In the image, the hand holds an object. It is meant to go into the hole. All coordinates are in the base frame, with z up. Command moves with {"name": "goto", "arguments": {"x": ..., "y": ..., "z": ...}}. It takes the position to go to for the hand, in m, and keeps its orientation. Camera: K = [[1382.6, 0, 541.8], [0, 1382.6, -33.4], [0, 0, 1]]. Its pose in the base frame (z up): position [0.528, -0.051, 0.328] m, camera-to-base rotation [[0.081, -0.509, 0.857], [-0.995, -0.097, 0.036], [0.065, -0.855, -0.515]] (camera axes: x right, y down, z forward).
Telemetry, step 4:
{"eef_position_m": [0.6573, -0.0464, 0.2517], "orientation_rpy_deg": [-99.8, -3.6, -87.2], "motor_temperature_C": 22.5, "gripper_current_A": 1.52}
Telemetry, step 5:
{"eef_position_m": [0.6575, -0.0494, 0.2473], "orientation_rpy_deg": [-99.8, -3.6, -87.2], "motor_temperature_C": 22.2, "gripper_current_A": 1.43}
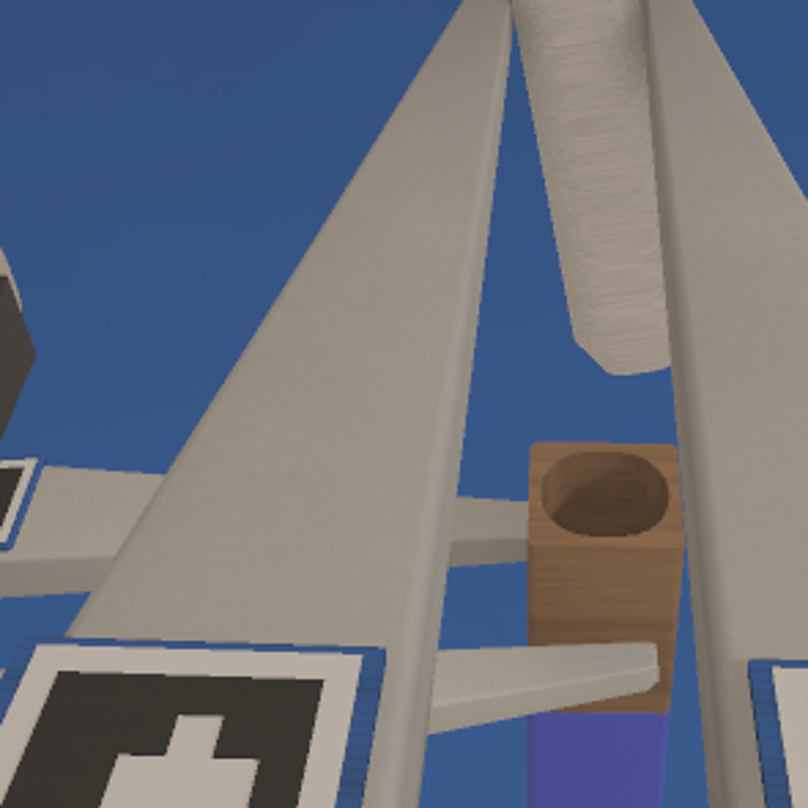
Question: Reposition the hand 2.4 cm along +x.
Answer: {"name": "goto", "arguments": {"x": 0.6815, "y": -0.0494, "z": 0.2473}}

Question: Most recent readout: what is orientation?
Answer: [-99.8, -3.6, -87.2]

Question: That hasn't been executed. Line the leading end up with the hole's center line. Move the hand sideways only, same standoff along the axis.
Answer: {"name": "goto", "arguments": {"x": 0.6716, "y": -0.0460, "z": 0.2470}}

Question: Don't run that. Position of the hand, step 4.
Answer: [0.6573, -0.0464, 0.2517]
